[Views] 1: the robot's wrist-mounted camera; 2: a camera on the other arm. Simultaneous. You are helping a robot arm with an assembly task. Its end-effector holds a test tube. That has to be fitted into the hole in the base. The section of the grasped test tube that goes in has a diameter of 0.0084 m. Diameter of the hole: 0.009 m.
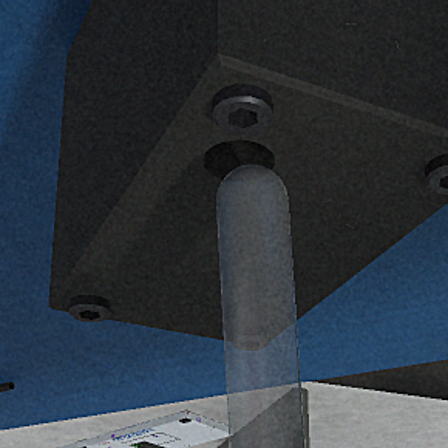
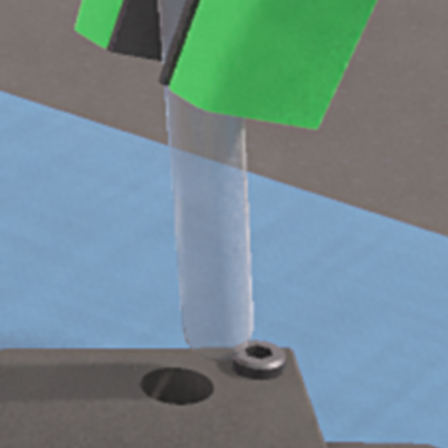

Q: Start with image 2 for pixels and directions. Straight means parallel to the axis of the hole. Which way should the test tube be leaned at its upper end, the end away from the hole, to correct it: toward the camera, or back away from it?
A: Back away from it

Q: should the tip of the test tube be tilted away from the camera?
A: no

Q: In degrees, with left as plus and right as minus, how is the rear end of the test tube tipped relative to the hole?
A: +7°

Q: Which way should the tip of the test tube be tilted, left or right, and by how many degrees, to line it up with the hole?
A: Left, 7 degrees

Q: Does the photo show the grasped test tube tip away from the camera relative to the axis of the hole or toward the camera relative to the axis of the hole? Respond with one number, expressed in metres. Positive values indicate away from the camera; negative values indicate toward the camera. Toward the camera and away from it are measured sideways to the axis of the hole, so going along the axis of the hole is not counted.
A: 0.0018

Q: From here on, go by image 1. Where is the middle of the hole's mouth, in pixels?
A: [239, 161]

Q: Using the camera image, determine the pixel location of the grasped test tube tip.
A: [250, 167]

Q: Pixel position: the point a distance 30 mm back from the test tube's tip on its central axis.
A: [265, 421]

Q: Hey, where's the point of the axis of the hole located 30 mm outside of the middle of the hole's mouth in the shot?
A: [240, 389]

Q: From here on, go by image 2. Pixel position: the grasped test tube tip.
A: [219, 352]

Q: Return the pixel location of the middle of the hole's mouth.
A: [177, 385]

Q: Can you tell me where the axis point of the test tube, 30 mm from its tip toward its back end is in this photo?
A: [206, 139]

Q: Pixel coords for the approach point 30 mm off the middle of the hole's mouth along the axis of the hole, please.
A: [197, 157]

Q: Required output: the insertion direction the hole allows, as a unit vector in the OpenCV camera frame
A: [-0.03, 0.81, 0.58]

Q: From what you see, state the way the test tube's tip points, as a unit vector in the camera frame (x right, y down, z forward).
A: [0.11, 0.72, 0.69]

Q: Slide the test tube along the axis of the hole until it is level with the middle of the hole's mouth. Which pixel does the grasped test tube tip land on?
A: [216, 381]

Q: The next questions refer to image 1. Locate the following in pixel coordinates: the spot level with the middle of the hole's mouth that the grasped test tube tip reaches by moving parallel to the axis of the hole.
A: [249, 138]

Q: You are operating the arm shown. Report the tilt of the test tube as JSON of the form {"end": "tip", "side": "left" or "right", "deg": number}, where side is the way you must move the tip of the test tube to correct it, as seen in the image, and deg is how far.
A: {"end": "tip", "side": "right", "deg": 3}

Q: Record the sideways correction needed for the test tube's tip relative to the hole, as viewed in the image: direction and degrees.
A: Right, 3°
